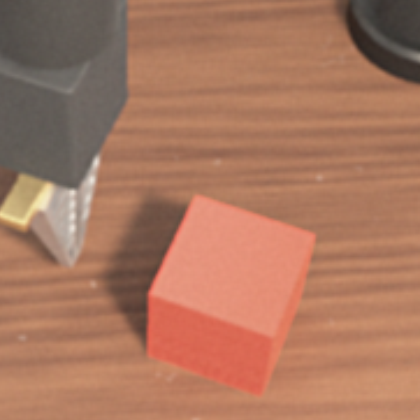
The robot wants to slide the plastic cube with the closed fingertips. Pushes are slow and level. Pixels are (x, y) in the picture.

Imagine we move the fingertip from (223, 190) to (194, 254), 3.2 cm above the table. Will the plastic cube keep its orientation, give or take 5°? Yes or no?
No
